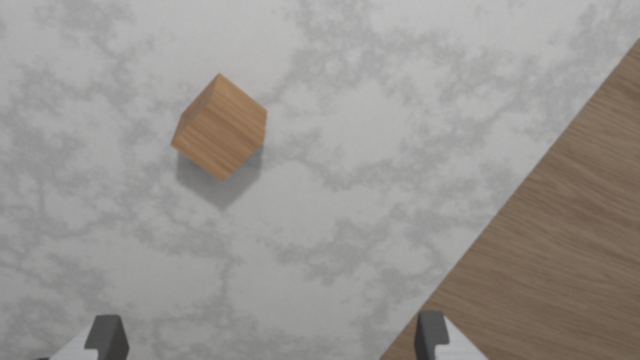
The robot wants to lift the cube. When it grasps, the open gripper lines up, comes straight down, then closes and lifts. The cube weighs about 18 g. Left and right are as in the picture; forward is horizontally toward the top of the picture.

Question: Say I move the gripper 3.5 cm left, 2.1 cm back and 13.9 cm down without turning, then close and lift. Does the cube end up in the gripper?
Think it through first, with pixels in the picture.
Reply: Open fingertips: [137, 131] and [292, 130]
Their height above the table: 1.9 cm
Way in: clear.
The fingers overlap it by 1.2 cm from their tips.
Width at the pads: 4.2 cm
Once gripped, the pads press on it head-on.
Weight: about 18 g
Center of mass: [220, 127], 0.1 cm horizontally from the middle of where it's gripped
The pads can hold that.
Answer: Yes.
